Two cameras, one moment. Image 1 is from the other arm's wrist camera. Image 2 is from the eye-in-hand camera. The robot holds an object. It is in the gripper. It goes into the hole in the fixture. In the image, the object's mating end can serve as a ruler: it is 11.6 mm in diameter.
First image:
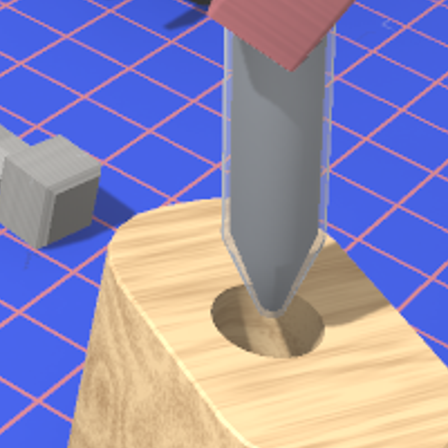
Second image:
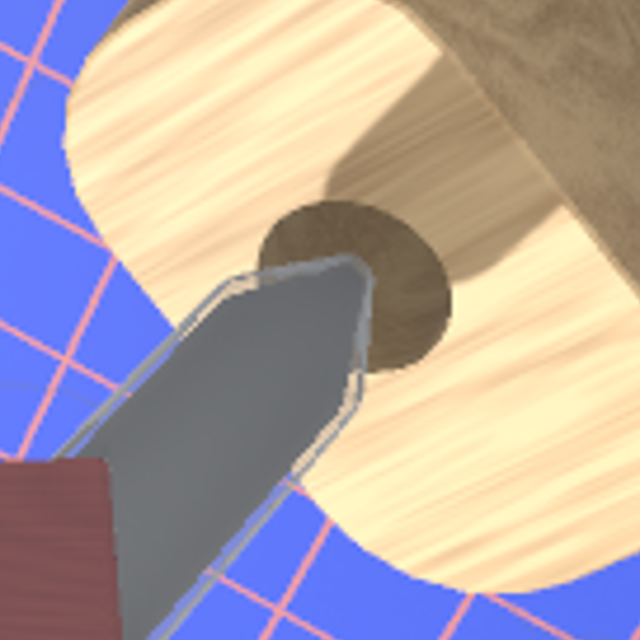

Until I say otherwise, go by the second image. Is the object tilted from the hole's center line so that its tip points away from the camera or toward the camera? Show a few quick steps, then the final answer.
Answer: If it were straight, the object would be seen about 36° from end-on
It's seen about 41° from end-on
Its back end leans 41 - 36 = 5° away from the camera, so its tip points toward the camera
So: Toward
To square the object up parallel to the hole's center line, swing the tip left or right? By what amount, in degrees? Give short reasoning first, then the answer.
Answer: Tip at (353, 273)
30 mm back along its center line: (125, 527)
If it were straight, that would be at (212, 552)
The difference has a component of 89.4 px left
At about 17.82 px/mm, that's 89.4 / 17.82 = 5.0 mm
Its back end leans asin(5.0 / 30) = 10° that way, so its tip points right
So: Left, 10°
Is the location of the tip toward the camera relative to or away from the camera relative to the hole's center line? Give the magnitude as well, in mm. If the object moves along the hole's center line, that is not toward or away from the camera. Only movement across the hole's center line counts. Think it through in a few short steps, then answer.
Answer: The second image: tip at (353, 273), hole at (353, 287)
The first image: tip at (271, 310), hole at (268, 320)
Let g be the gap along the axis, d the offset away from the second image's camera, and s the offset to the right in the second image
s ≈ -0.4 mm
In the second image it looks -0.8 mm out along the axis: 0.59 g + 0.81 d = -0.8
In the first image it looks 1.1 mm out along the axis: 0.8 g - 0.56 d - 0.22 s = 1.1
Solving: g = 0.4 mm, d = -1.3 mm
So: Toward, 1.3 mm
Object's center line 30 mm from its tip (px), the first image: (278, 81)
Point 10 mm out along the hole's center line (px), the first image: (286, 249)
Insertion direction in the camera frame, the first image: [-0.19, 0.83, 0.52]
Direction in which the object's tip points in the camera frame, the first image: [-0.01, 0.86, 0.50]
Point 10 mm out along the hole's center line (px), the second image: (310, 372)
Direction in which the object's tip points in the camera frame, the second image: [0.53, -0.36, 0.76]
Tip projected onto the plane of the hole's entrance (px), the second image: (354, 270)
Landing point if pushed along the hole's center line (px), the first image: (270, 313)
